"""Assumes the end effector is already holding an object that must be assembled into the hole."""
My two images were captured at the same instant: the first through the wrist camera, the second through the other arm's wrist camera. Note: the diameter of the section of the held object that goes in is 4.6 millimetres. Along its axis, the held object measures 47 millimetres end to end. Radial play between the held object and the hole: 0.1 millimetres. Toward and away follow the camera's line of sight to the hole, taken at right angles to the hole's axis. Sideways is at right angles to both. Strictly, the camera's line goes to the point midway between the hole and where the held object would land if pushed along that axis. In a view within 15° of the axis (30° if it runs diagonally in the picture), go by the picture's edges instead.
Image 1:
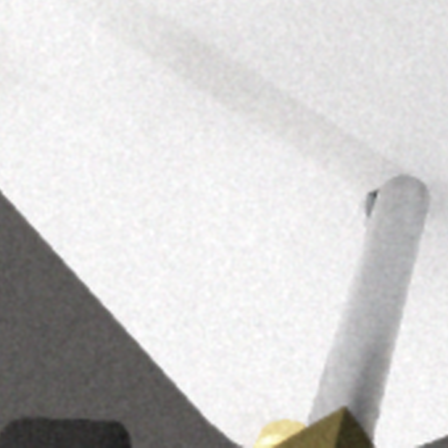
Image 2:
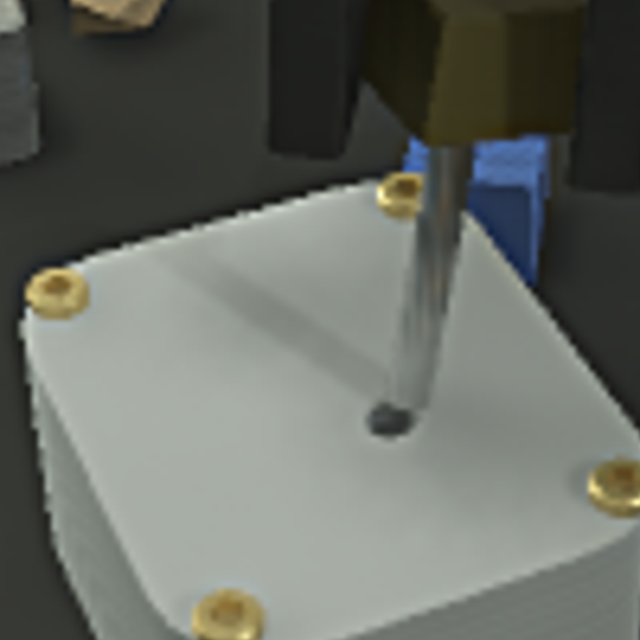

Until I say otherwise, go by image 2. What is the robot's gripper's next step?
Swing the object's back end 9 degrees left and 9 degrees closer to the camera, pivoting on its leading end. Shift the object 1.8 mm left and 2.2 mm closer to the camera. Then slide it straight in.
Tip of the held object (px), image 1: (403, 199)
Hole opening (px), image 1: (389, 214)
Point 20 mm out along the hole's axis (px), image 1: (303, 432)
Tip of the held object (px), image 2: (407, 398)
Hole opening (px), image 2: (389, 417)
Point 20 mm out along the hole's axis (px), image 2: (388, 265)
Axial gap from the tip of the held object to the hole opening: 0.6 mm
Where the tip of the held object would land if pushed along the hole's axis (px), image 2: (407, 402)
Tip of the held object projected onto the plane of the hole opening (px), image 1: (405, 193)
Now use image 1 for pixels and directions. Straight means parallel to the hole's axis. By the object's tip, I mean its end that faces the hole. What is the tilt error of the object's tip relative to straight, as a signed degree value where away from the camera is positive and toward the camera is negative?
+12°
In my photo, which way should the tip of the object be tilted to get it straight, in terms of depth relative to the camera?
Toward the camera
